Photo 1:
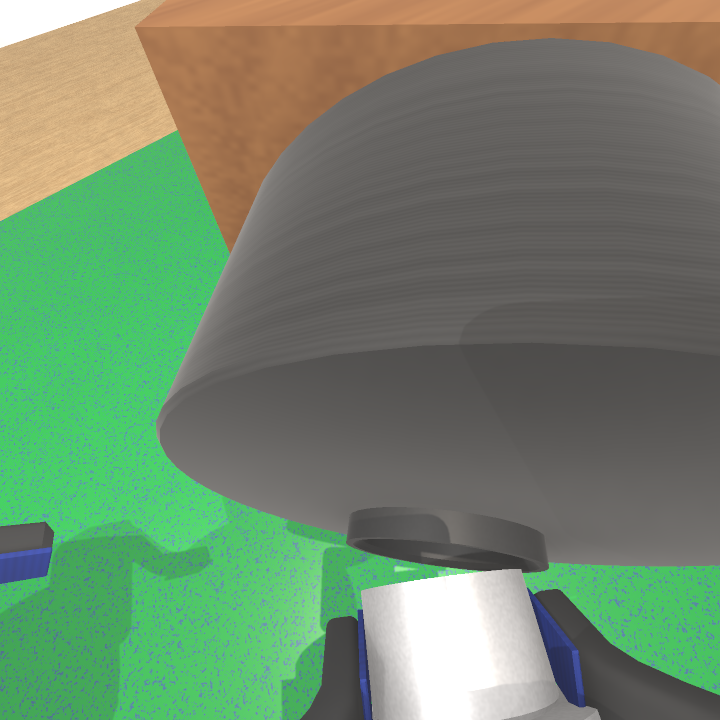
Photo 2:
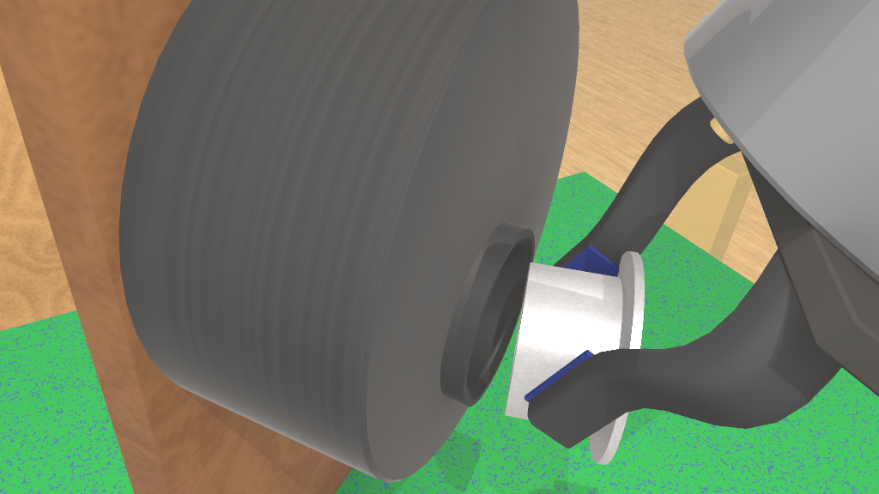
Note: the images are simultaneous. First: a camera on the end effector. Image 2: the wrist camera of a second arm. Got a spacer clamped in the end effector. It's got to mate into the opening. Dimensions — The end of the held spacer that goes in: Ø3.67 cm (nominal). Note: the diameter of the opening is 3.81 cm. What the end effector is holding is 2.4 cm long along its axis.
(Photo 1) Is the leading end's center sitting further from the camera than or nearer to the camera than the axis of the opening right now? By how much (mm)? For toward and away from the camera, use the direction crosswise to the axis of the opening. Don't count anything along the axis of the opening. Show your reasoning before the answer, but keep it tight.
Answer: Photo 1: leading end at [439, 581], opening at [441, 556]
Photo 2: leading end at [517, 337], opening at [501, 317]
Let g be the gap along the axis, d the offset away from photo 1's camera, and s the offset to the right in photo 1
s ≈ -0.4 mm
In photo 1 it looks 5.0 mm out along the axis: 0.99 g + 0.11 d = 5.0
In photo 2 it looks 3.2 mm across the axis (down is positive): 0.66 d - 0.75 s = 3.2
Solving: g = 4.6 mm, d = 4.4 mm
Answer: 4.4 mm further
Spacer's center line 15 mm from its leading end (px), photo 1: [455, 663]
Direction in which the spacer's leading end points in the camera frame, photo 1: [-0.11, -0.82, 0.56]
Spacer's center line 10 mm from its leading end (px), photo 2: [559, 345]
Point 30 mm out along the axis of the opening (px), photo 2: [626, 362]
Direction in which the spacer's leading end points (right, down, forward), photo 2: [-0.98, -0.17, 0.12]
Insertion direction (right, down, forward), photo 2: [-0.90, -0.30, 0.31]
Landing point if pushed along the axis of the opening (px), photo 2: [499, 331]
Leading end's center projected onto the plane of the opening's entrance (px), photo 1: [439, 558]
